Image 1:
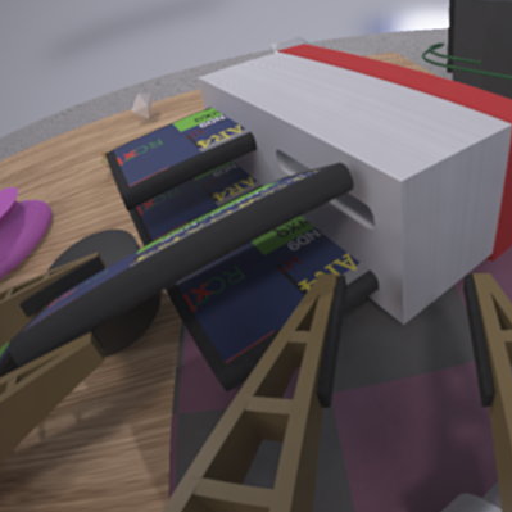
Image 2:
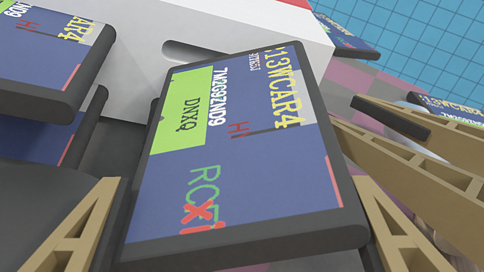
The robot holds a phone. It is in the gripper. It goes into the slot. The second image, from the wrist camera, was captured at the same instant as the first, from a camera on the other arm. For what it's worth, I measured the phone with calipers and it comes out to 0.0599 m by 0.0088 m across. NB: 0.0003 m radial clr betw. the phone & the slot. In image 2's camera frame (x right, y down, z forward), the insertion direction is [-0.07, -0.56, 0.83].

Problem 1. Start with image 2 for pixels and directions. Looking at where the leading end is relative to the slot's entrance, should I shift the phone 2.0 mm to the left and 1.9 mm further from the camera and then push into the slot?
Not yet. Swing the phone's rear end 3° to the right, pivoting on its leading end. Turn it 29° clockwise, as seen from its rear end. Then make that move, and slide it straight in.
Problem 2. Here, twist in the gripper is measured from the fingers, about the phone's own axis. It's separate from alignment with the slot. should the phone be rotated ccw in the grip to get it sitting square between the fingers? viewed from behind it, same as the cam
no
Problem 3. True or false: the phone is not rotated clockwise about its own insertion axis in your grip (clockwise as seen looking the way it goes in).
True
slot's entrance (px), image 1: [317, 184]
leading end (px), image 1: [312, 182]
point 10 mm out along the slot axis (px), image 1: [294, 196]
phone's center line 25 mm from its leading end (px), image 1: [247, 213]
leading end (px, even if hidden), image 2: [234, 62]
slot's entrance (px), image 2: [230, 64]
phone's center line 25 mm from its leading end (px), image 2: [234, 90]
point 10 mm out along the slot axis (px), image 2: [231, 74]
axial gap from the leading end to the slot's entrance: 2.7 mm
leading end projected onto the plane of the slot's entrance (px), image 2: [234, 60]
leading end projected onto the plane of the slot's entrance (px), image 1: [318, 179]
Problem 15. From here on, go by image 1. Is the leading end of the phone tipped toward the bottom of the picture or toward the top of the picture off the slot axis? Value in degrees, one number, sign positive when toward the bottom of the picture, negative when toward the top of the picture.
+1
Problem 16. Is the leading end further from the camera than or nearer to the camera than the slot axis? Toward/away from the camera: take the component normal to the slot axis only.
nearer
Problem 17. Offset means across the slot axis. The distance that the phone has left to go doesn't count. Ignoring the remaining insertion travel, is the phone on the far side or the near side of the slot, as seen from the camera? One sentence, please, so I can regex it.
It is on the near side.
